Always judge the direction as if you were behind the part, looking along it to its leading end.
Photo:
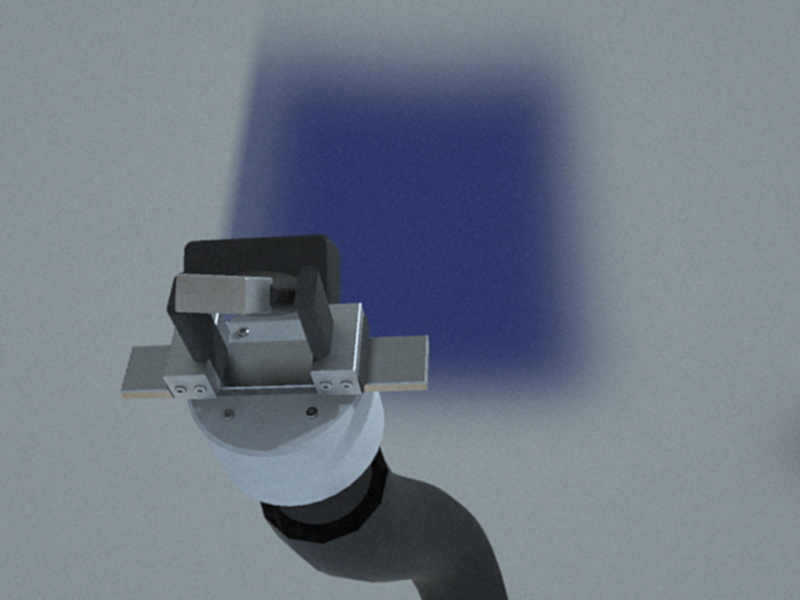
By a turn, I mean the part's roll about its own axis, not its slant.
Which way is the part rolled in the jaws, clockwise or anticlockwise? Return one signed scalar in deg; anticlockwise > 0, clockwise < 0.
5
